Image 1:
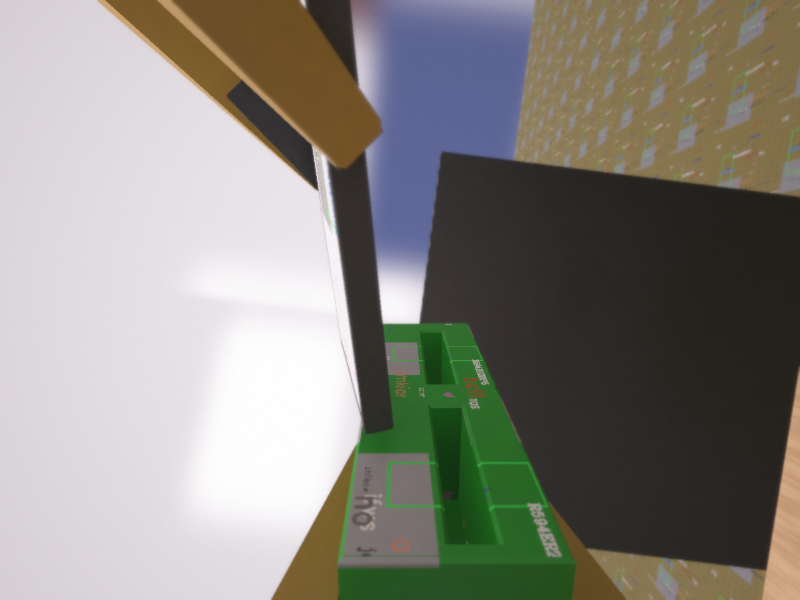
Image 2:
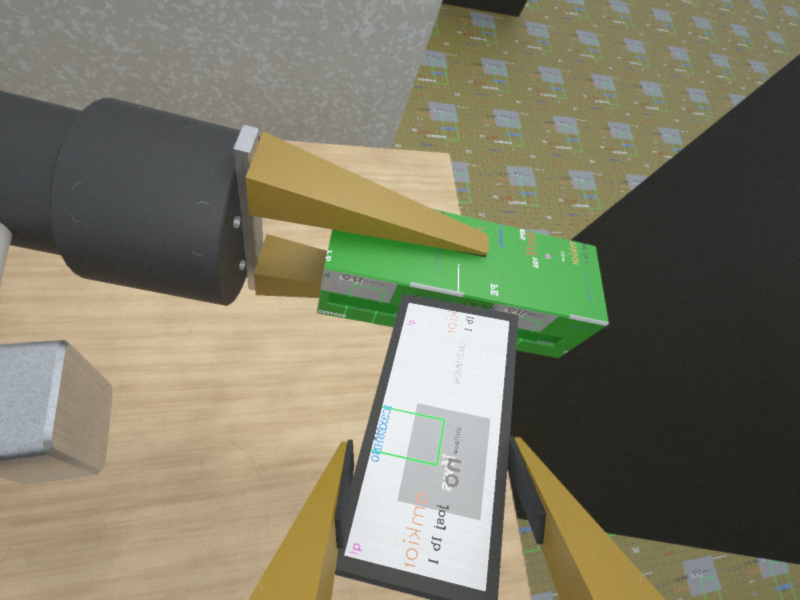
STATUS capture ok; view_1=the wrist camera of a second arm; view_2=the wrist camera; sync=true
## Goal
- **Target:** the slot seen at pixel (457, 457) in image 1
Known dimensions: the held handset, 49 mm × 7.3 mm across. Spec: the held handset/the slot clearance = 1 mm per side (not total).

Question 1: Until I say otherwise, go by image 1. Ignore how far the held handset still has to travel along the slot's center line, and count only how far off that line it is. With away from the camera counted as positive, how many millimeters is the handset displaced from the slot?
28.6 mm
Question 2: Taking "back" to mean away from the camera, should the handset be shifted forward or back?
forward
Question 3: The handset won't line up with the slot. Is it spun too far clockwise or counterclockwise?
It's spun 14° too far counterclockwise.
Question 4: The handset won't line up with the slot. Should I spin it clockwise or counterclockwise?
Spin it 14° clockwise.
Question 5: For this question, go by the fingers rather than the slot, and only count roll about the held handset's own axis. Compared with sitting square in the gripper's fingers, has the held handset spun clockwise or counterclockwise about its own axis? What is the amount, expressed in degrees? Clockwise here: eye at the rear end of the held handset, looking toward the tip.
Clockwise, 1 deg
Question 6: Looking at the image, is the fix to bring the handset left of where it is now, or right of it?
The fix is to bring it right.
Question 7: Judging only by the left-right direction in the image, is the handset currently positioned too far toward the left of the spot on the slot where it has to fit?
Yes
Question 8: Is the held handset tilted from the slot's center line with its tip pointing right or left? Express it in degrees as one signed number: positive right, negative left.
4
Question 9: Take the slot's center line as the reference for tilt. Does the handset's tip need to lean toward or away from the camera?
It needs to lean toward the camera.
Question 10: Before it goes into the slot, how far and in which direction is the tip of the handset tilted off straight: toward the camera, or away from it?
9° away from the camera
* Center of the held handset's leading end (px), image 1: (363, 381)
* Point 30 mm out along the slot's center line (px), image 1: (461, 341)
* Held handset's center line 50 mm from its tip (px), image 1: (342, 217)
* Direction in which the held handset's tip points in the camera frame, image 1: [0.07, 0.91, 0.41]
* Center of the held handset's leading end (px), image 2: (458, 307)
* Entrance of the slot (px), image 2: (382, 309)
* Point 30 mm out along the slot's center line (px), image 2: (375, 368)
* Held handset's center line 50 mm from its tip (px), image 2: (440, 417)
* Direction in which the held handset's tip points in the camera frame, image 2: [0.21, -0.78, 0.58]
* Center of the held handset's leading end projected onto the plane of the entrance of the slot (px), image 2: (459, 295)
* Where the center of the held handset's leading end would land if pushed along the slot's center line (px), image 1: (363, 399)
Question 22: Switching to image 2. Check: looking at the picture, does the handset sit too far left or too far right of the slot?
Too far right
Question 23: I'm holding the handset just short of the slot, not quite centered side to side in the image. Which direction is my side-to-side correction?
Leftward.
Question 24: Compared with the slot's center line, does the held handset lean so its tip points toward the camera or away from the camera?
Away
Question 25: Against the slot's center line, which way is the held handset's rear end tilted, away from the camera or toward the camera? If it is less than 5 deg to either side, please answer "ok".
Toward
